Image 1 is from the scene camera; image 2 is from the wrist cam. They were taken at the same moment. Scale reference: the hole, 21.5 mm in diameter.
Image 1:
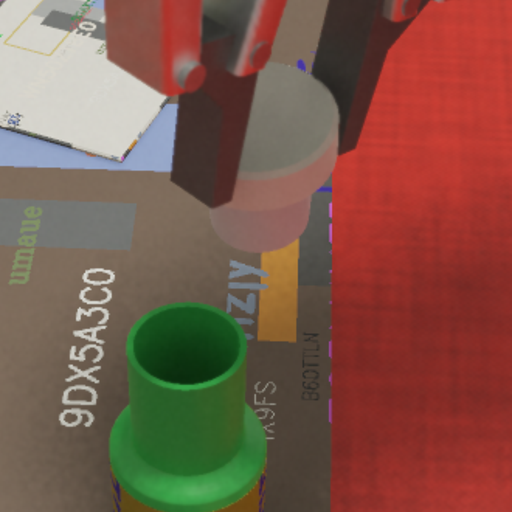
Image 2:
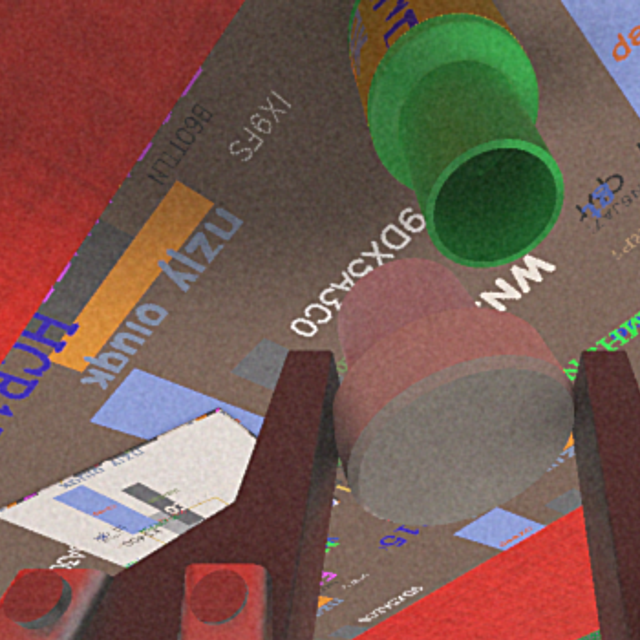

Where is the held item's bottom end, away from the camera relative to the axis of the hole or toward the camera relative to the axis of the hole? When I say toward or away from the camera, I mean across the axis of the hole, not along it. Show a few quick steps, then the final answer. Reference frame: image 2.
Image 2: leading end at (402, 316), hole at (495, 209)
Image 1: leading end at (259, 214), hole at (186, 344)
Let g be the gap along the axis, d the offset away from image 2's camera, and s the offset to the right in image 2
s ≈ -19.1 mm
In image 2 it looks 7.3 mm out along the axis: 0.61 g + 0.79 d + 0.11 s = 7.3
In image 1 it looks 14.5 mm across the axis (right is positive): -0.85 d - 0.52 s = 14.5
Solving: g = 22.4 mm, d = -5.4 mm
Answer: toward
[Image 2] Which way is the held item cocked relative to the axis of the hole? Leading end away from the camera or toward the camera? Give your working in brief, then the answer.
Leading end at (402, 316)
20 mm back along its center line: (449, 413)
If it were straight, that would be at (429, 425)
The difference has a component of 2.9 px toward the camera
At about 4.85 px/mm, that's 2.9 / 4.85 = 0.6 mm
Its back end leans asin(0.6 / 20) = 2° that way, so its leading end points away from the camera
Answer: away
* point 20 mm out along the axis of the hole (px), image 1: (185, 272)
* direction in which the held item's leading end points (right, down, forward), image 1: [0.09, 0.55, 0.83]
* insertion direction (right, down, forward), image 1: [0.04, 0.66, 0.75]
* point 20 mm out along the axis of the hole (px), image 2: (529, 286)
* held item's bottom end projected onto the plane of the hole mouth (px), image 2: (379, 224)
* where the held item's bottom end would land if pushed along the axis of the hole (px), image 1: (256, 296)
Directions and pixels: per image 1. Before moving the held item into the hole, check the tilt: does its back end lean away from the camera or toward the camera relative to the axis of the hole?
toward
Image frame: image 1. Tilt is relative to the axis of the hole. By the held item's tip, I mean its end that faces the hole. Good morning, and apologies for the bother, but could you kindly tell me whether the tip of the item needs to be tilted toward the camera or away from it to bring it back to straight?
Toward
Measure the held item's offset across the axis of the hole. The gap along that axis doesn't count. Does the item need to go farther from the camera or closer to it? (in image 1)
Closer to the camera, by 14.0 mm.
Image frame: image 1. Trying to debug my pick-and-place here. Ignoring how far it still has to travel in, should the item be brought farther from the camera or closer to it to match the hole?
Closer
